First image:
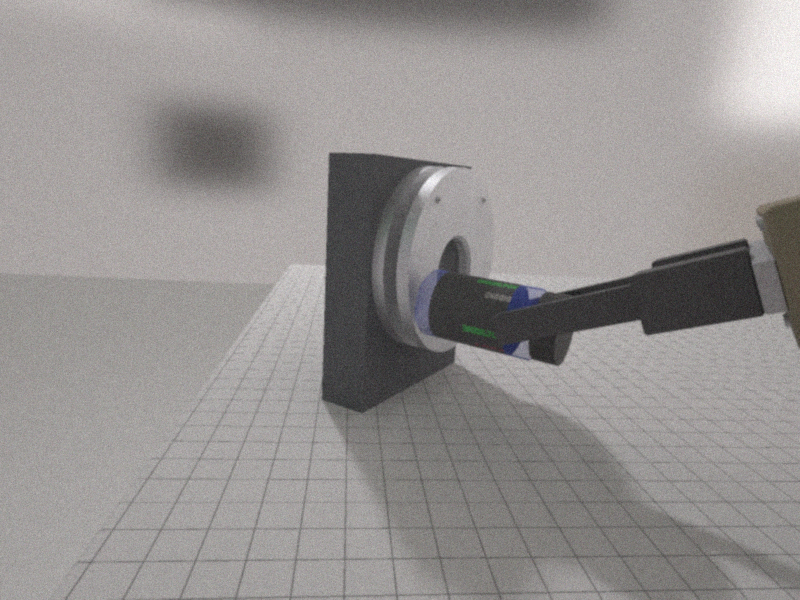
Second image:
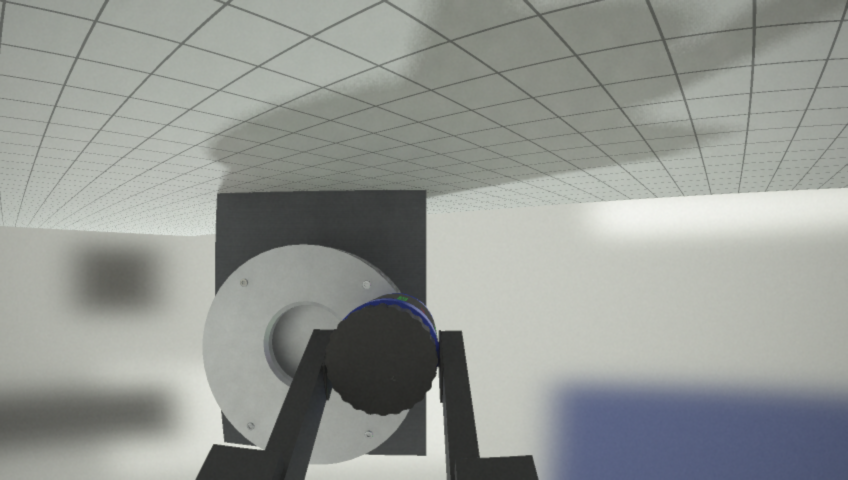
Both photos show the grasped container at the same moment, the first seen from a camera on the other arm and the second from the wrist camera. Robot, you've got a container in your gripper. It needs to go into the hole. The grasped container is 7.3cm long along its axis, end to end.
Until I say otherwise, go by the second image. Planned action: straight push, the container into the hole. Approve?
No. Move the container 43.7 mm left and 9.9 mm down in the image. Then push it straight in.

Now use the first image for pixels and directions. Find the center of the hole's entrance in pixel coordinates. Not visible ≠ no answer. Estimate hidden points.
[454, 272]

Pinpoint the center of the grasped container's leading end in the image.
[429, 301]

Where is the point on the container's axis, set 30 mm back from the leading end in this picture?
[481, 312]

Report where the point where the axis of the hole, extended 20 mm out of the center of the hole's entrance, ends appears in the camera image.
[485, 277]

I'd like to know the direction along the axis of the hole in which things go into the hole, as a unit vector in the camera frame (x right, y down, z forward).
[-0.84, -0.17, 0.52]

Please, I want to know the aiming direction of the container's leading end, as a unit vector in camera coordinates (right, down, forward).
[-0.84, -0.19, 0.51]

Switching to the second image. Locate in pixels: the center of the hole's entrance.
[307, 347]

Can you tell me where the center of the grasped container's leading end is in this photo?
[396, 331]

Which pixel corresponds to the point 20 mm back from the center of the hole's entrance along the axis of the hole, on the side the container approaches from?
[295, 355]

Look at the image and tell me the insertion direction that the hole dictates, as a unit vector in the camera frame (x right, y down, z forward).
[0.00, 0.05, 1.00]

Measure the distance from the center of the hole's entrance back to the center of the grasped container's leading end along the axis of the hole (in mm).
8.1 mm

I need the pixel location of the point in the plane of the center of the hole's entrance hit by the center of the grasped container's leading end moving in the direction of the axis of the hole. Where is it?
[397, 329]

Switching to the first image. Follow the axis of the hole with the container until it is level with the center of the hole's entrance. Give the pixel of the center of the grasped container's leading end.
[416, 299]
